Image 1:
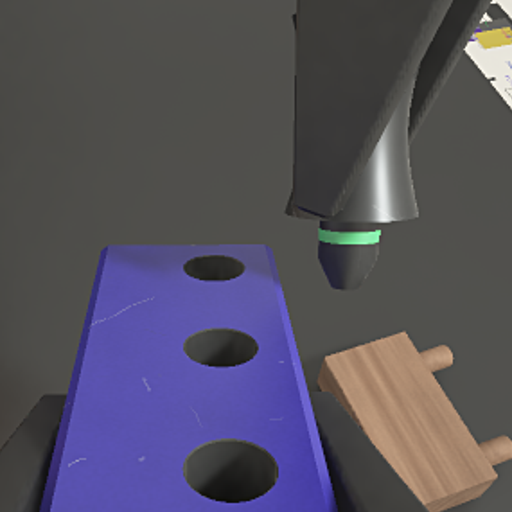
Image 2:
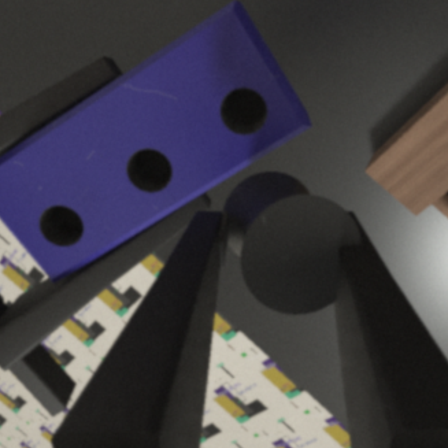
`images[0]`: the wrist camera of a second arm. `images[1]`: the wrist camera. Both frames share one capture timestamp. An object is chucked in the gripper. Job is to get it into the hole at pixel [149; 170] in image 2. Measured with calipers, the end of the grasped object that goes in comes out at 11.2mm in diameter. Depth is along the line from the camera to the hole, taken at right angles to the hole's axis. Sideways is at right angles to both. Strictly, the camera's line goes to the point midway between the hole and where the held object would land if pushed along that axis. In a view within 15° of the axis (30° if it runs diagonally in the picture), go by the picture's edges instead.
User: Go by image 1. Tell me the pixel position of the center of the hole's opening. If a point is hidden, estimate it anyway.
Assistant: (220, 346)
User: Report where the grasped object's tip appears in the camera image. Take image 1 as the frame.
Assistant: (345, 286)
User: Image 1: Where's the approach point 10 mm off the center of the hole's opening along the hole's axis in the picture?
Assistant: (221, 294)
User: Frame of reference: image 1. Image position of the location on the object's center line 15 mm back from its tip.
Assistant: (350, 208)
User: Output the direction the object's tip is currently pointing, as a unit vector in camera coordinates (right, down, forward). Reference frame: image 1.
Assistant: [0.01, 0.94, 0.33]
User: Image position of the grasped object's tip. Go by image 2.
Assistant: (260, 207)
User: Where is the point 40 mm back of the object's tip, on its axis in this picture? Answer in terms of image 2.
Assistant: (293, 245)
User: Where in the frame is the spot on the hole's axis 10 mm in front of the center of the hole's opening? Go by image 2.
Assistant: (140, 181)
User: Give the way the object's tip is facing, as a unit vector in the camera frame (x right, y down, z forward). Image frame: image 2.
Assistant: [-0.21, -0.19, 0.96]
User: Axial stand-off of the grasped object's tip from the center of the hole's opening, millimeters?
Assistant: 0.8 mm
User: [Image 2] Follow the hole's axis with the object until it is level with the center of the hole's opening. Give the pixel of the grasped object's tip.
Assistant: (260, 206)
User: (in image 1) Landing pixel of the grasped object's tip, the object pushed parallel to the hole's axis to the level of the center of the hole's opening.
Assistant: (344, 290)
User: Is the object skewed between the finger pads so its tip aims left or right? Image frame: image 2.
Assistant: left
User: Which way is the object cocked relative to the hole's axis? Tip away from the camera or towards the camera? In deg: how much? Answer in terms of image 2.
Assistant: away, 11.8 degrees
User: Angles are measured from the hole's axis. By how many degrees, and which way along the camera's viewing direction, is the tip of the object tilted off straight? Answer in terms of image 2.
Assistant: 11.8° away from the camera
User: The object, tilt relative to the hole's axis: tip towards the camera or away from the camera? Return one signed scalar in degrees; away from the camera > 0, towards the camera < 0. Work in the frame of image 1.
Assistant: -13.9
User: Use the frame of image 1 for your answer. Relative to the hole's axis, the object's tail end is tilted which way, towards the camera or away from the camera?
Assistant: away
